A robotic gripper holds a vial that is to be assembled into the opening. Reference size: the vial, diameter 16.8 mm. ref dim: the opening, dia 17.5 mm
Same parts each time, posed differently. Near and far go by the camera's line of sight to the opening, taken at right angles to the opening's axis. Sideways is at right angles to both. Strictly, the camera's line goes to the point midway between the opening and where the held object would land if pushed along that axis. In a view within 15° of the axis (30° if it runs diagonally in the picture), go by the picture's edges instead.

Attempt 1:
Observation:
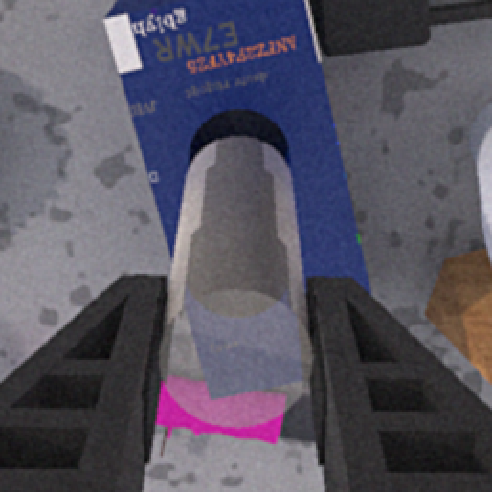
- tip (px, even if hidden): [238, 186]
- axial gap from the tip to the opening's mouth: 14.7 mm

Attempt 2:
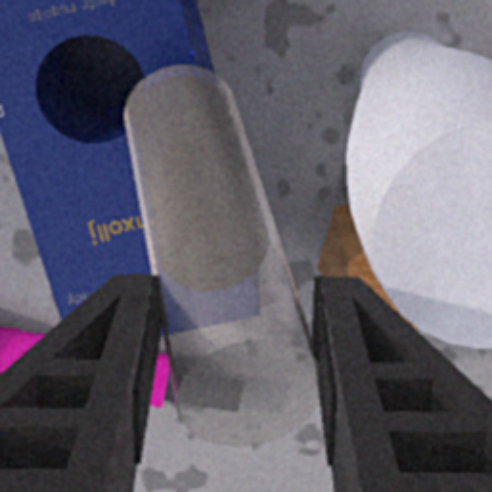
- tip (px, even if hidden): [179, 110]
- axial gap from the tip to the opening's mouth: 6.5 mm

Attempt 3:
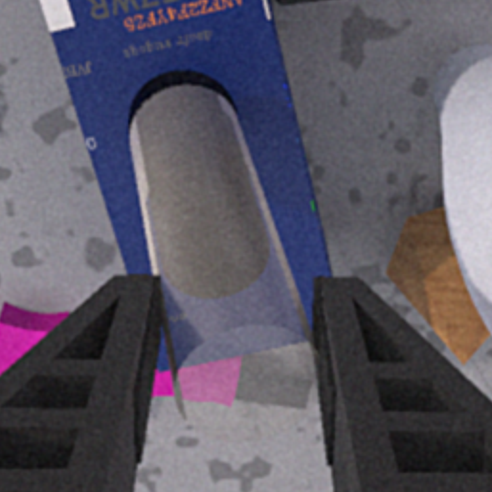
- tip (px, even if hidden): [184, 132]
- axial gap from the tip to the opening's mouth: 4.5 mm

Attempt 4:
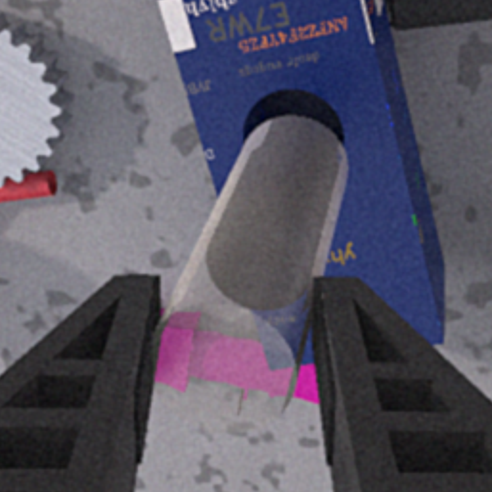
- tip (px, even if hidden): [294, 164]
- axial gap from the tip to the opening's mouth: 16.8 mm

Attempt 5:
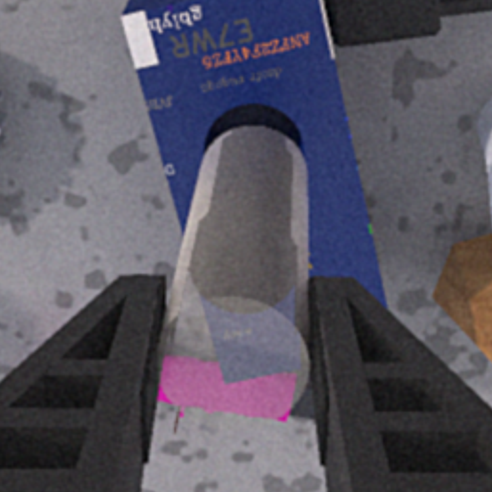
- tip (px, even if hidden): [253, 174]
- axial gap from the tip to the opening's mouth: 18.7 mm

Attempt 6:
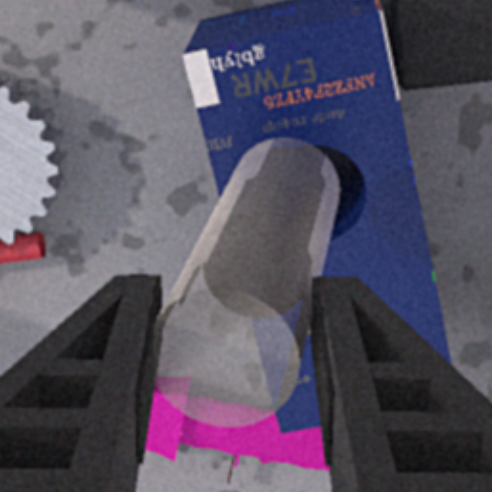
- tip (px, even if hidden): [286, 187]
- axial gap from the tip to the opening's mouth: 12.3 mm

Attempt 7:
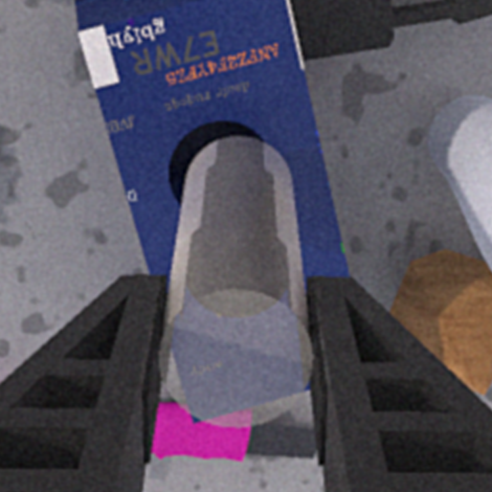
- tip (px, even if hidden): [238, 186]
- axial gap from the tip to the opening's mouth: 7.1 mm

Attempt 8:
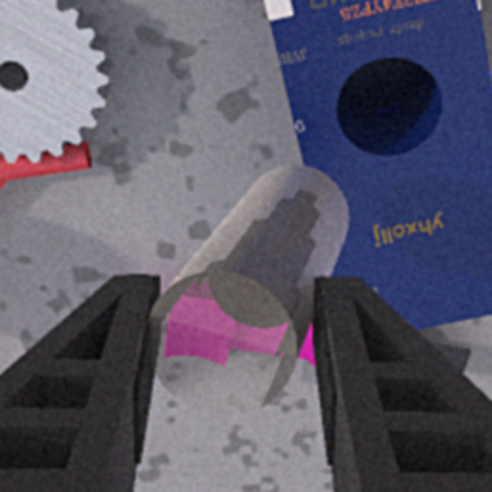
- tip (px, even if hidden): [296, 215]
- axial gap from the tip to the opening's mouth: 14.0 mm
